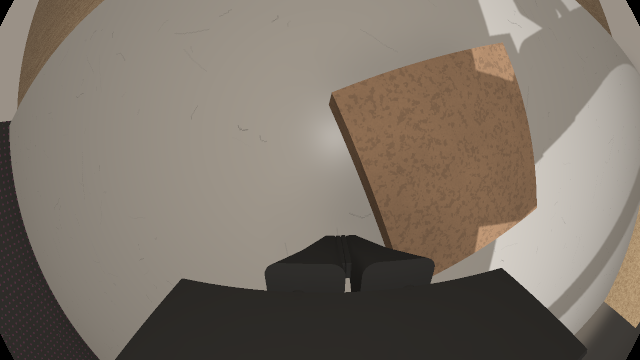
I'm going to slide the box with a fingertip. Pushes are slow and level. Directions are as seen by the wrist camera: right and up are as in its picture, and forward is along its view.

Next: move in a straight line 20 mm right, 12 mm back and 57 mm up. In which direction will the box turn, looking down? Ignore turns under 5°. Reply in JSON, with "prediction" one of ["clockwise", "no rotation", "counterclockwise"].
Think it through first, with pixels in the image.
The push goes from (340, 241) to (384, 131).
In the image, it goes mostly up.
The center of mass is at (451, 157). Projected to the push's height, it's at (447, 156).
The push's line passes left of the center of mass.
Pushing up, left of the center of mass, turns it clockwise.
Answer: {"prediction": "clockwise"}
